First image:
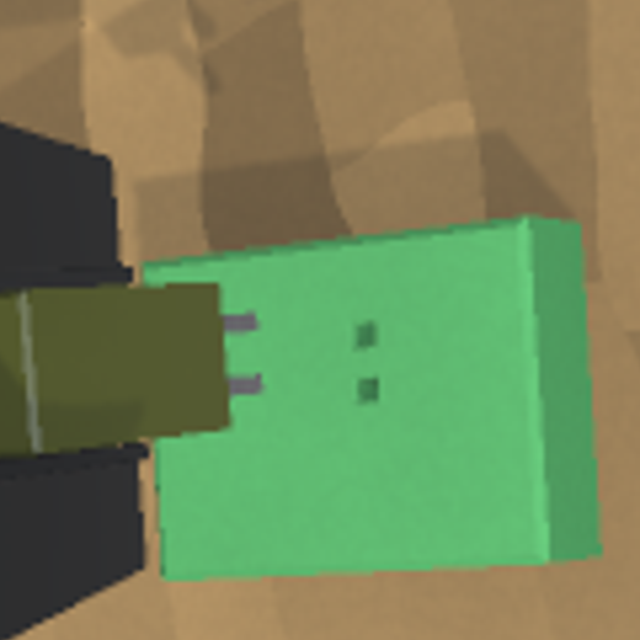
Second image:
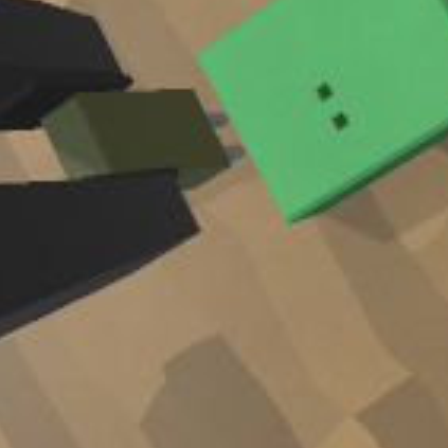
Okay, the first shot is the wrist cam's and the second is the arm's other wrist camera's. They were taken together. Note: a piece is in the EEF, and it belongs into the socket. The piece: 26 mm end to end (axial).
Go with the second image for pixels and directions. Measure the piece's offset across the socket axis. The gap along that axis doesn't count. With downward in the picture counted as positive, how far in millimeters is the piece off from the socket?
+0.9 mm

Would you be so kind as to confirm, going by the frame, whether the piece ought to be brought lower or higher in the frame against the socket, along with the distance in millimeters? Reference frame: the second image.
Higher, 0.9 mm

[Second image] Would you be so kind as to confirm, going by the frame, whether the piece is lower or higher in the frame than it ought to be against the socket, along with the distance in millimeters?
Lower, 0.9 mm

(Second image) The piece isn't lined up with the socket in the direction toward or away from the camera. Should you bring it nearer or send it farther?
Nearer

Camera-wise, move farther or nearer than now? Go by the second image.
Nearer

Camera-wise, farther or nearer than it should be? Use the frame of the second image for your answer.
Farther

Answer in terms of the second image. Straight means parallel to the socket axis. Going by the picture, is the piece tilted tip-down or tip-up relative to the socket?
tip-down

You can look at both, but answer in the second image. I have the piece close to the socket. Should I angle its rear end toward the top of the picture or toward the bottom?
Bottom

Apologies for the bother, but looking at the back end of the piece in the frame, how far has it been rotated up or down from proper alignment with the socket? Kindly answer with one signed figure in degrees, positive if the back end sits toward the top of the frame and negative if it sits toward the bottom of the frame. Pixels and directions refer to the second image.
+3°
